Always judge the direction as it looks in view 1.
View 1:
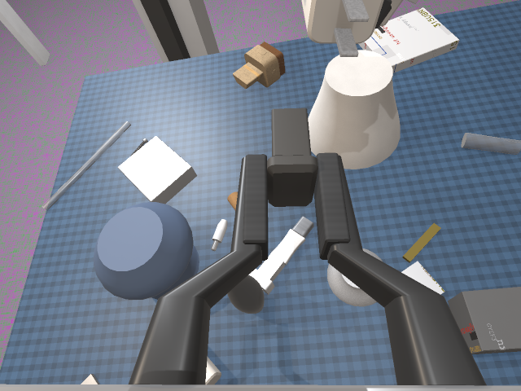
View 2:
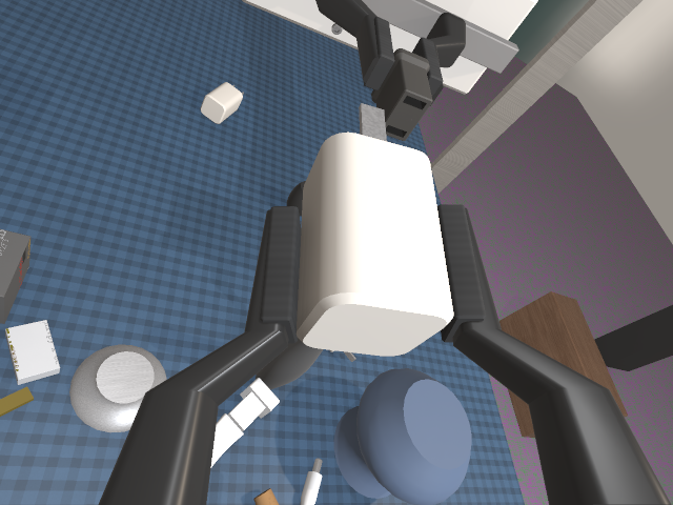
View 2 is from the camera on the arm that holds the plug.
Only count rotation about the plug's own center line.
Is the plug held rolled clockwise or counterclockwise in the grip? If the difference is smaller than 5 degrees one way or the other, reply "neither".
counterclockwise

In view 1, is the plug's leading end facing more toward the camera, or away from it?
toward
